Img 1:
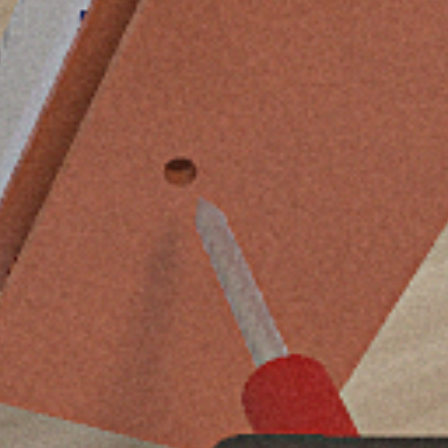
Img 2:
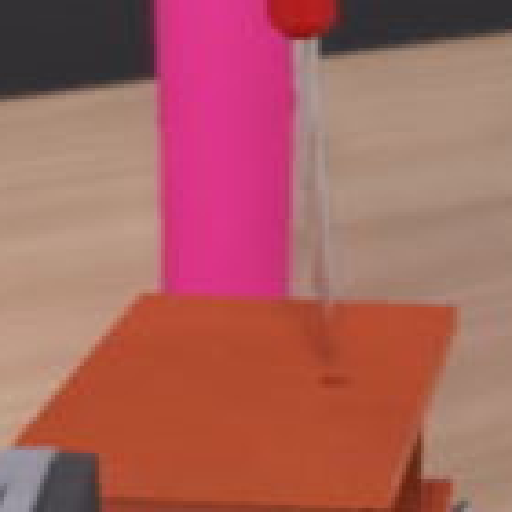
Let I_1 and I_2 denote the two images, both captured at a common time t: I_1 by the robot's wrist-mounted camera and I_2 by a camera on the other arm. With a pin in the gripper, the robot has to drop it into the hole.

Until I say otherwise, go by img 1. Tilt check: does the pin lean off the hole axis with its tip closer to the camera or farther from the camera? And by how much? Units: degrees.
farther, 1 degree
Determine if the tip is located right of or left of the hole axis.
right
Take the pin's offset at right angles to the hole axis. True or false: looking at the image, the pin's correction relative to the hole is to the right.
False
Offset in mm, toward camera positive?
1.0 mm
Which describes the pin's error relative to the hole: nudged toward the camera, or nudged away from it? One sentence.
It's nudged toward the camera.
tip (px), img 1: (199, 198)
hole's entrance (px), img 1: (180, 172)
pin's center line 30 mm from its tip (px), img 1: (280, 378)
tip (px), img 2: (329, 317)
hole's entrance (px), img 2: (336, 381)
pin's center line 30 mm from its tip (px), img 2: (304, 37)
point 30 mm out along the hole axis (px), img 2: (339, 99)
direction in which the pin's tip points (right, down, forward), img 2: [0.07, 0.98, 0.21]
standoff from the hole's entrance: 7.2 mm
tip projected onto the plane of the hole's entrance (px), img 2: (328, 385)
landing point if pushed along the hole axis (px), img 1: (192, 161)
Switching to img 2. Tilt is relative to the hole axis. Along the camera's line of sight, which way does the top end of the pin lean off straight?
Toward the camera
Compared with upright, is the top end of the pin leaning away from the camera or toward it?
toward
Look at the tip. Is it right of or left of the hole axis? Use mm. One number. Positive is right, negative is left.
-0.8
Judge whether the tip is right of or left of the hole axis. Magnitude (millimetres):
left, 0.8 mm
